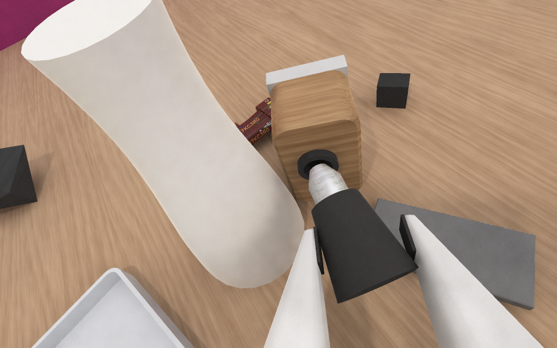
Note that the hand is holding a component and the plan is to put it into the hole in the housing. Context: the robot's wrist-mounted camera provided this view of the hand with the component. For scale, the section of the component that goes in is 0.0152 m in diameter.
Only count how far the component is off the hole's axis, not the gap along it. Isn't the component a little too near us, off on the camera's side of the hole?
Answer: Yes
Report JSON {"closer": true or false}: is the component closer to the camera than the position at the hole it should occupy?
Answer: {"closer": true}
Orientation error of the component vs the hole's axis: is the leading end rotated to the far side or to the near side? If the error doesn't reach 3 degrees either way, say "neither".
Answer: Near side
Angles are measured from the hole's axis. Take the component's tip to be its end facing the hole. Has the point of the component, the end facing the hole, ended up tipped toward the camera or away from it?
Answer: Toward the camera
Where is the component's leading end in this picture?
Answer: x=317, y=168
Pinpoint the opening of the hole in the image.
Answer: x=318, y=169
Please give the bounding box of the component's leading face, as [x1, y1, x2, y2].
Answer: [309, 163, 326, 174]
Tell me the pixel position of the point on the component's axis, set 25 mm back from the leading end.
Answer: x=343, y=218
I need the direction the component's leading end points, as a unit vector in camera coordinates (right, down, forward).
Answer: [-0.35, -0.81, 0.47]
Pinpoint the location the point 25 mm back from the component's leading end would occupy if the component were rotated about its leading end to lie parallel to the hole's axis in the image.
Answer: x=325, y=218
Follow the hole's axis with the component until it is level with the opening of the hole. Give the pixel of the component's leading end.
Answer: x=314, y=143
